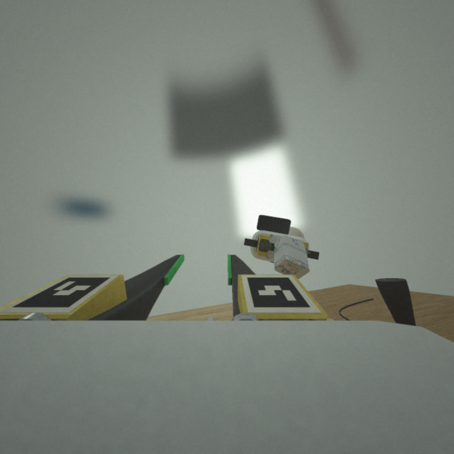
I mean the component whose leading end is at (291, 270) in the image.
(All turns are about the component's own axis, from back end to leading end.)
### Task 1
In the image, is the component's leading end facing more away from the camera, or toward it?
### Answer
Toward
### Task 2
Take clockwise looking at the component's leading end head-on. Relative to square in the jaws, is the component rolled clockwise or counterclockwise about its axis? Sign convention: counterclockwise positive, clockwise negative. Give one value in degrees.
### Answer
-19
